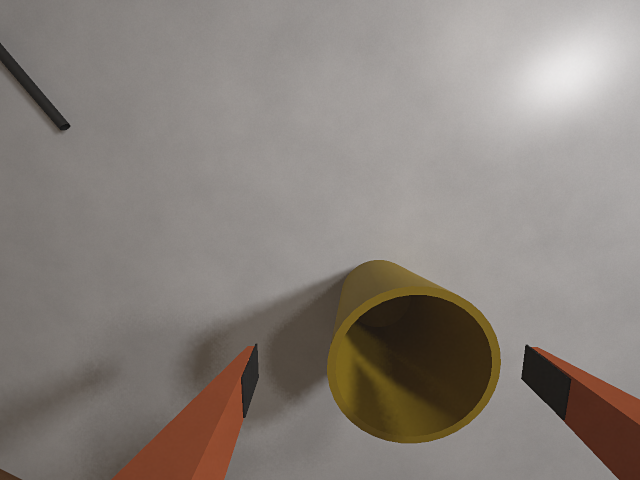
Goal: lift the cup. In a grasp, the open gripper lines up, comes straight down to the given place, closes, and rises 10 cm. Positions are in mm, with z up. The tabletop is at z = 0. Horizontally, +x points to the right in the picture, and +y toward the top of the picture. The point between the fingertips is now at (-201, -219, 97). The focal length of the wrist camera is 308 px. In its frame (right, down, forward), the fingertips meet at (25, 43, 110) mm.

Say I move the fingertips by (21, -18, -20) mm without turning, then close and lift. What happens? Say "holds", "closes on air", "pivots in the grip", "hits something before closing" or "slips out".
holds

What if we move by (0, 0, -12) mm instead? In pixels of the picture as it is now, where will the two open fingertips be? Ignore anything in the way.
(264, 342) and (502, 343)

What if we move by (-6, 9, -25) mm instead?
(254, 307) and (473, 308)

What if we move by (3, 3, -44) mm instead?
(282, 303) and (472, 304)
